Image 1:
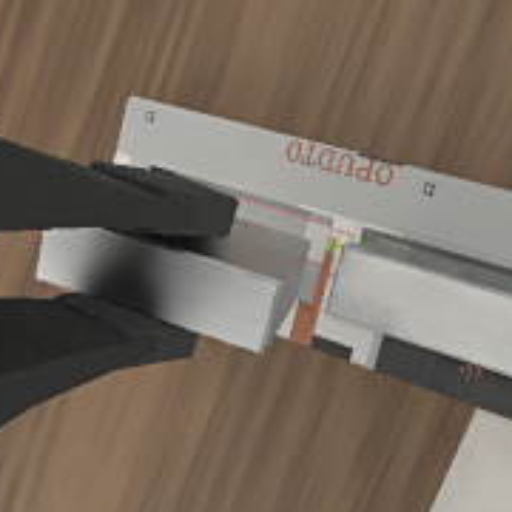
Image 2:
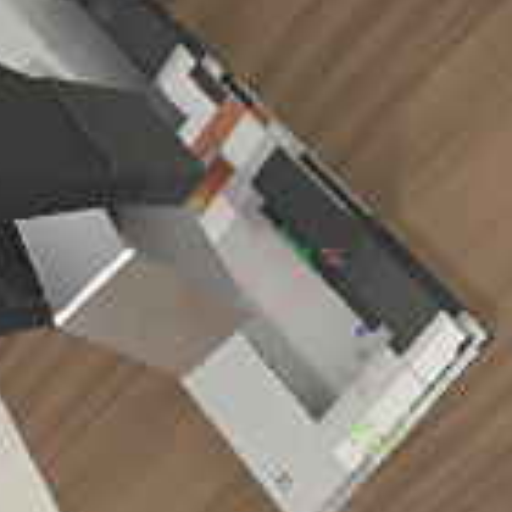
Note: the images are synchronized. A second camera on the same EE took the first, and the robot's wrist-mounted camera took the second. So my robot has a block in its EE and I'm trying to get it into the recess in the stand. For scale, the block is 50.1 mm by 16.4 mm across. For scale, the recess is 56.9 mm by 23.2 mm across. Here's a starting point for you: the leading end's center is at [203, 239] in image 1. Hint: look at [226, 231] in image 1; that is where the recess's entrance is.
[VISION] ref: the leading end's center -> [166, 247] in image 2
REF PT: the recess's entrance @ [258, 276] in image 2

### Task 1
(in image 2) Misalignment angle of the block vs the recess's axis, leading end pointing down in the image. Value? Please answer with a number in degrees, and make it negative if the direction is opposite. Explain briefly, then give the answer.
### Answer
Leading end at [166, 247]
10 mm back along its center line: [131, 228]
If it were straight, that would be at [130, 245]
The difference has a component of 17.6 px up in the image
At about 5.76 px/mm, that's 17.6 / 5.76 = 3.1 mm
Its tail end leans asin(3.1 / 10) = 18° that way, so its leading end points down in the image
Answer: 18
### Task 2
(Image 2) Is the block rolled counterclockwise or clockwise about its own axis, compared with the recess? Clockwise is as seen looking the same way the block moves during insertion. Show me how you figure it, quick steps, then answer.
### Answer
Across its leading end, its midline runs from [138, 274] to [195, 220]
Matched to the recess, that would run from [139, 276] to [194, 219]
So it's rolled about 4° clockwise
Answer: Clockwise
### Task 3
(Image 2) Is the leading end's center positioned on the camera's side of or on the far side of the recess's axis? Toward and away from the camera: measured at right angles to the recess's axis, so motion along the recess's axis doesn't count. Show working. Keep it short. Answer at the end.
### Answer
Image 2: leading end at [166, 247], recess at [258, 276]
Image 1: leading end at [203, 239], recess at [226, 231]
Let g be the gap along the axis, d the offset away from image 2's camera, and s the offset downward in image 2
s ≈ -4.5 mm
In image 2 it looks 16.8 mm out along the axis: 0.55 g + 0.83 d + 0.02 s = 16.8
In image 1 it looks 5.3 mm out along the axis: 0.47 g - 0.8 d + 0.38 s = 5.3
Solving: g = 23.3 mm, d = 4.9 mm
Answer: Far side
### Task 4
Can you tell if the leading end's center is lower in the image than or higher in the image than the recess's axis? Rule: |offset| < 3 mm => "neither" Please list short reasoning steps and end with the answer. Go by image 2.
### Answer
Leading end at [166, 247], recess at [258, 276]
Gap along the axis ≈ 23.4 mm
Pushed straight in, it lands at [239, 252]
Its miss has a component of 22.6 px up in the image
Scale that way ≈ 5.03 px/mm
Offset = 22.6 / 5.03 = 4.5 mm
Answer: Higher
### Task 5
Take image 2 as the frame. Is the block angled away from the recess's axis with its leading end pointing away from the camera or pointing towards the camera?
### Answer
Towards
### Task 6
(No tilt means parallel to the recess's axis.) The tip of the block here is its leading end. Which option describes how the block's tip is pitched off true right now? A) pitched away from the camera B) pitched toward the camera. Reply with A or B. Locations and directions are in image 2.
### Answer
B
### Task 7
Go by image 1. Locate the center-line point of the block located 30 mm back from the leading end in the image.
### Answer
[156, 278]
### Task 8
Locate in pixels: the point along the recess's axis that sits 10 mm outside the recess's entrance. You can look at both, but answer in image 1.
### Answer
[207, 231]
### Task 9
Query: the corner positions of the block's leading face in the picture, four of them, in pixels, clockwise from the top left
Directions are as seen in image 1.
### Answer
[114, 180], [308, 242], [292, 299], [104, 237]
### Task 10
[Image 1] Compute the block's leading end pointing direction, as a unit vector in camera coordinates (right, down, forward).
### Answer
[0.20, -0.29, 0.94]
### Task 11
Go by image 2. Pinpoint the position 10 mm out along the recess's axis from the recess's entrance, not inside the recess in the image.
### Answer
[229, 275]
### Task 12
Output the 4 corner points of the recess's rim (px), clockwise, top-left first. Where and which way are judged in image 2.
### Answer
[207, 141], [390, 336], [315, 424], [147, 225]
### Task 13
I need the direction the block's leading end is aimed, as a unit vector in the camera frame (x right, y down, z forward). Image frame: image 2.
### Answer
[0.55, 0.37, 0.75]
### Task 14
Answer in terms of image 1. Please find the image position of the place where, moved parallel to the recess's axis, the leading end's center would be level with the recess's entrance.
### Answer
[247, 239]
